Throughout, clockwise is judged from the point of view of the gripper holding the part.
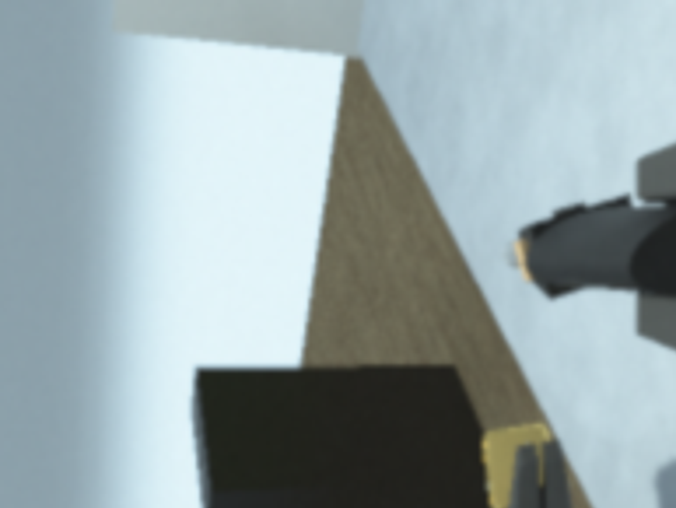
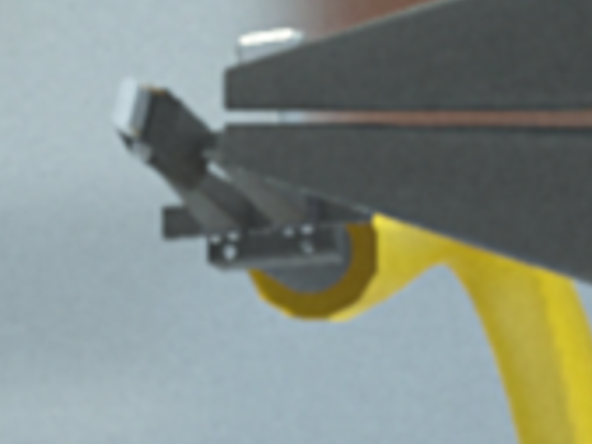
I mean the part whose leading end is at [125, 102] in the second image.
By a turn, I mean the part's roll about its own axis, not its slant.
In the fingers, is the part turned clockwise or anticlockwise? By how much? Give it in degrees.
anticlockwise, 16.7 deg
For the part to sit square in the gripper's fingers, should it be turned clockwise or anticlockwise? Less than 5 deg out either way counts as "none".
clockwise
